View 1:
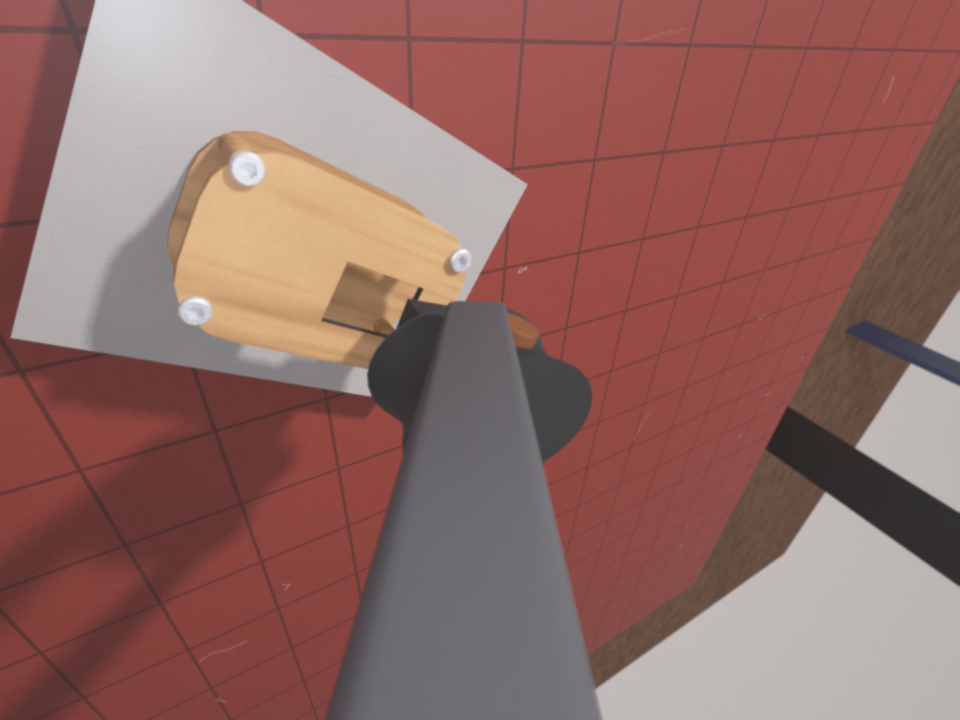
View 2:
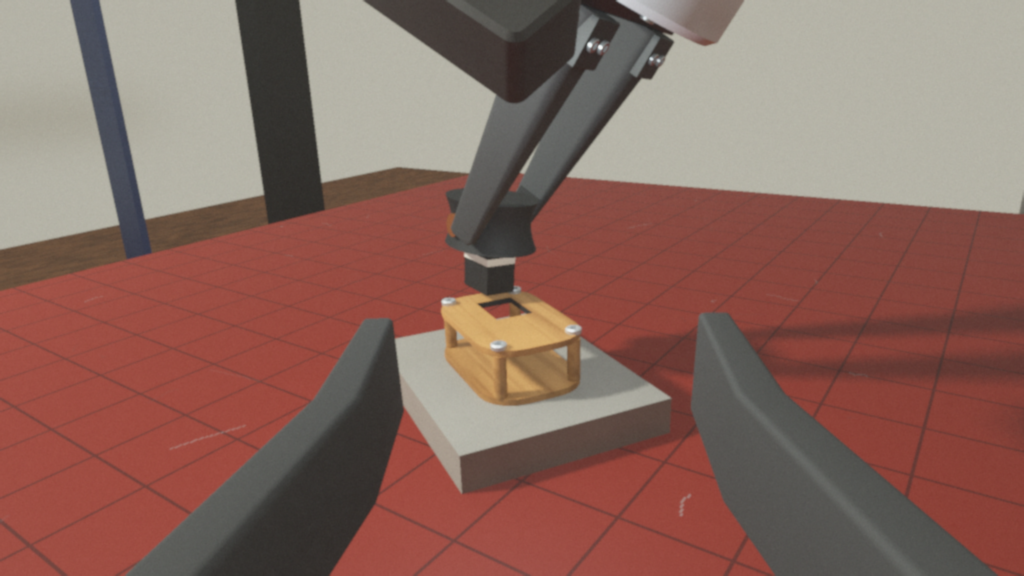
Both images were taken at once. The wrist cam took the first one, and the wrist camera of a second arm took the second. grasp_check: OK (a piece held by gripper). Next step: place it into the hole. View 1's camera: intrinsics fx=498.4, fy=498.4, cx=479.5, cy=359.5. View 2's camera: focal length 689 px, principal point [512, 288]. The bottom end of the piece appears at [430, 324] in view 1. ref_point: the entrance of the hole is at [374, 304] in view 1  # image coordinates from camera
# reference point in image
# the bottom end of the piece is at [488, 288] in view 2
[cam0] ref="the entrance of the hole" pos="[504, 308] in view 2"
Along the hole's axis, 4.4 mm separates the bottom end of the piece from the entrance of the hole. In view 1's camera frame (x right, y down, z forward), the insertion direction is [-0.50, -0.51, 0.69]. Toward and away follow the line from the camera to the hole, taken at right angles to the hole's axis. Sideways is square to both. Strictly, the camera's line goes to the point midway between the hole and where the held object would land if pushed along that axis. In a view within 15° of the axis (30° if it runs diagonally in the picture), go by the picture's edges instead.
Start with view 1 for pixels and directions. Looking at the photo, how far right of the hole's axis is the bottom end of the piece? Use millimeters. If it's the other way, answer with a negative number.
7.1

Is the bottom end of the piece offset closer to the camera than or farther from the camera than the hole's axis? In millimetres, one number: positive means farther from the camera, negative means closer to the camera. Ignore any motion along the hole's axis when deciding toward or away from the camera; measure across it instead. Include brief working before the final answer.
View 1: tip at [430, 324], hole at [374, 304]
View 2: tip at [488, 288], hole at [504, 308]
Let g be the gap along the axis, d the offset away from view 1's camera, and s the offset to the right in view 1
s ≈ 7.1 mm
In view 1 it looks 12.8 mm out along the axis: 0.55 g + 0.83 d - 0.04 s = 12.8
In view 2 it looks 8.8 mm out along the axis: 0.94 g + 0.35 d + 0.02 s = 8.8
Solving: g = 4.4 mm, d = 12.8 mm
=> 12.8

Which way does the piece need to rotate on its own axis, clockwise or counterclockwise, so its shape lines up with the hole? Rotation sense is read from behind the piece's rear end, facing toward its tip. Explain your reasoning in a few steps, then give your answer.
Across its tip, its midline runs from [421, 345] to [439, 303]
Matched to the hole, that would run from [418, 344] to [442, 304]
So it's rolled about 8° counterclockwise
=> Clockwise

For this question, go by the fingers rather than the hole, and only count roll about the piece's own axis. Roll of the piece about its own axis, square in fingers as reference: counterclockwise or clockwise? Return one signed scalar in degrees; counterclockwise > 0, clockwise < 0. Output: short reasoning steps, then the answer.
Across its tip, its midline runs from [421, 345] to [439, 303]
Square in the fingers, that would run from [431, 344] to [428, 304]
So it's rolled about 26° clockwise
=> -26

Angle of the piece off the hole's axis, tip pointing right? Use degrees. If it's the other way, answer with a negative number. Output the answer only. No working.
4

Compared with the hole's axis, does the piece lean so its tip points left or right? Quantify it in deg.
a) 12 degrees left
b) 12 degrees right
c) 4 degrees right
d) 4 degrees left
c
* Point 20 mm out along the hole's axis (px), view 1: [407, 344]
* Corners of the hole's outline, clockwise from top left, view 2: [476, 303], [510, 297], [532, 312], [496, 319]
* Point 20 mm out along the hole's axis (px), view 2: [502, 261]
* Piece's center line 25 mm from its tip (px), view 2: [490, 230]
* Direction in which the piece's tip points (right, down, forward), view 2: [-0.04, 0.95, 0.30]
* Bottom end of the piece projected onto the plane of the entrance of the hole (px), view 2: [489, 297]
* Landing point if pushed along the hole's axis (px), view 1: [422, 317]
